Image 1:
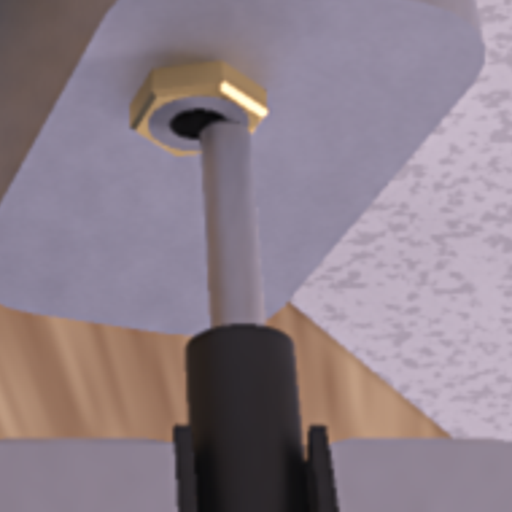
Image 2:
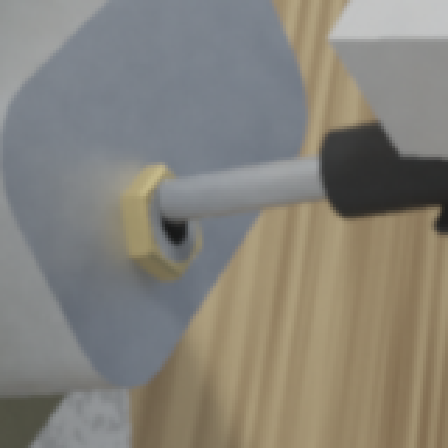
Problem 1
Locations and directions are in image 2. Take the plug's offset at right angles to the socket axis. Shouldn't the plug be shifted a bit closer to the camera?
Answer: No

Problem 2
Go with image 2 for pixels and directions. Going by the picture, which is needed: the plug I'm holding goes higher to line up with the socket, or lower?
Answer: lower

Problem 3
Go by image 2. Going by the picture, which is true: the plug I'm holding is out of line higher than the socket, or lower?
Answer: higher

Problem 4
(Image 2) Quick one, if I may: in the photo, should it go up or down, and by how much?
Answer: Down, 1.8 mm
